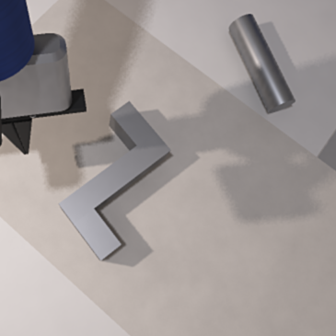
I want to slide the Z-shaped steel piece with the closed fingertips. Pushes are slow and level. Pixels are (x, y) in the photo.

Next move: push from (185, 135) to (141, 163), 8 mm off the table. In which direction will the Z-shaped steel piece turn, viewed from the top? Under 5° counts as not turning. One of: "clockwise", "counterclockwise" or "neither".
neither
